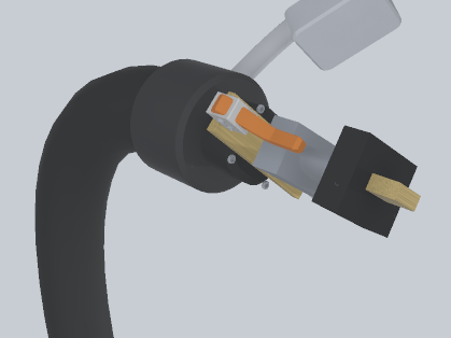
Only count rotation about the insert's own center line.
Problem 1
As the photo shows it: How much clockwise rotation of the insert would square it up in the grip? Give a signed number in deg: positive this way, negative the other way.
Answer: 7
